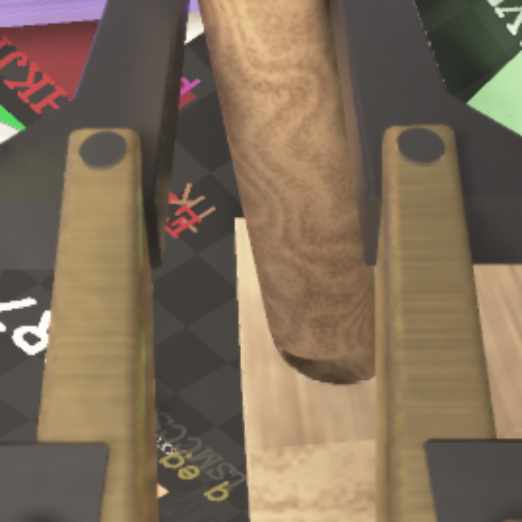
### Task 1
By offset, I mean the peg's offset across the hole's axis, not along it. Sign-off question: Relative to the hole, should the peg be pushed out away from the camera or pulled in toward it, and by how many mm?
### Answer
Out away from the camera, 8.8 mm
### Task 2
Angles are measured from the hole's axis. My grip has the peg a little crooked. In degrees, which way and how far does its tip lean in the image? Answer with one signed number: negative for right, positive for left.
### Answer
-9°
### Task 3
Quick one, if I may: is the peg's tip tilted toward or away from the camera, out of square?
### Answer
Toward
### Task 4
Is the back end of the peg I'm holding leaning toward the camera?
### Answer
No.
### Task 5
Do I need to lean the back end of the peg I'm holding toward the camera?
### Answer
Yes.
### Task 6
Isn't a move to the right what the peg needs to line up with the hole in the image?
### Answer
Yes
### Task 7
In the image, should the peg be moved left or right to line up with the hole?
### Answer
Right
